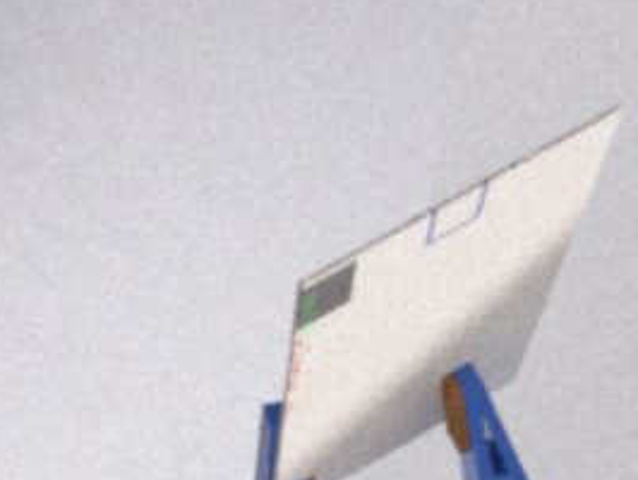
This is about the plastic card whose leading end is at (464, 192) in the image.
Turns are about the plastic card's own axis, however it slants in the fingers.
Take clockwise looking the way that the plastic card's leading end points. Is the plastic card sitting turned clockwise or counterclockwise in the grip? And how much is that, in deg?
Clockwise, 20°
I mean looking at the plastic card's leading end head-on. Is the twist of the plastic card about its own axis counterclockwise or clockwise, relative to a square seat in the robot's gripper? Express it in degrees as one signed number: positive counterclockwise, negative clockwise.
20
